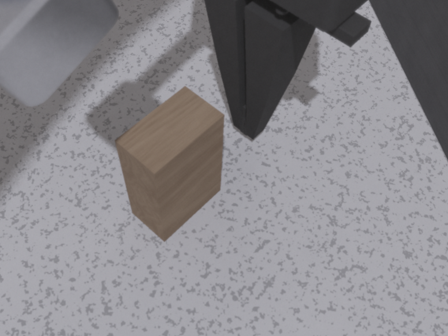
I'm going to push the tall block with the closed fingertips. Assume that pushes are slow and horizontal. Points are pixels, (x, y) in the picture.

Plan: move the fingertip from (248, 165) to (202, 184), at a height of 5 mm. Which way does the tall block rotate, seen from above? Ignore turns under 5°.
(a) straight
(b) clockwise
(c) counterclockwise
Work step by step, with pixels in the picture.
In the picture, it goes mostly left.
The center of mass is at (174, 168). Projected to the push's height, it's at (176, 196).
The push's line passes through the center of mass.
Pushing left, through the center of mass, slides it with almost no turn.
Answer: a
